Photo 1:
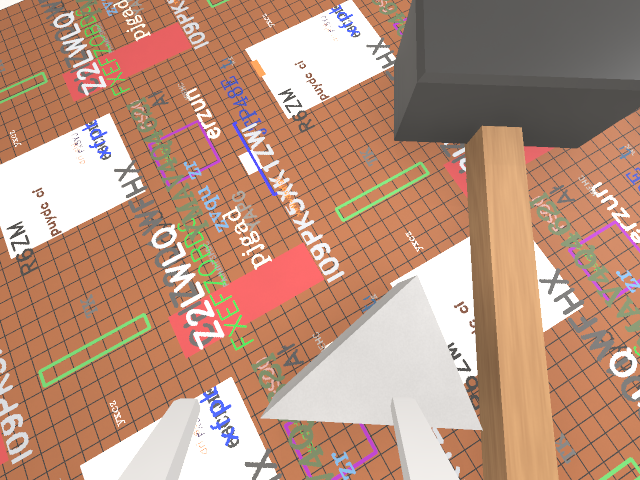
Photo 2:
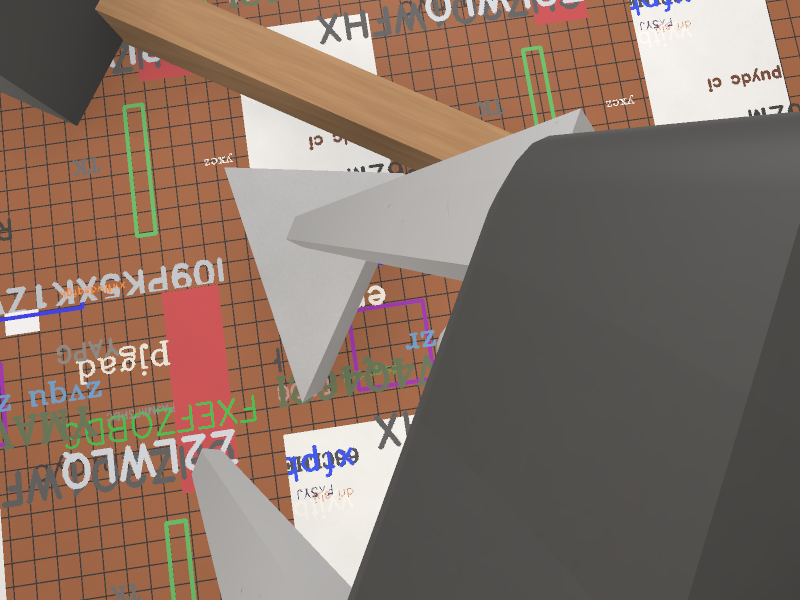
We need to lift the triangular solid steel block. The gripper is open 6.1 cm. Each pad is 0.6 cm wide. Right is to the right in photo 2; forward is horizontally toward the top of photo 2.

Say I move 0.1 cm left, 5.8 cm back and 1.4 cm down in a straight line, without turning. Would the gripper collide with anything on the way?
No
